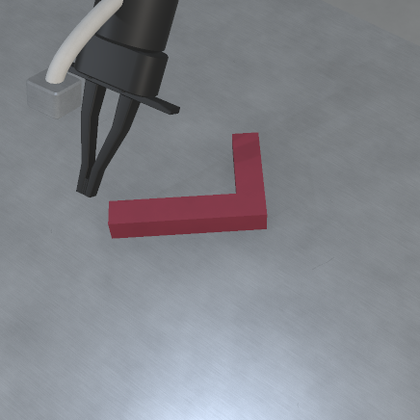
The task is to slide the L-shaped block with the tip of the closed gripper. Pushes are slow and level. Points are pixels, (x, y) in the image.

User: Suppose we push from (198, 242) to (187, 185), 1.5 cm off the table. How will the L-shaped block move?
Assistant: It slides, and turns clockwise by about 30° (seen from above).
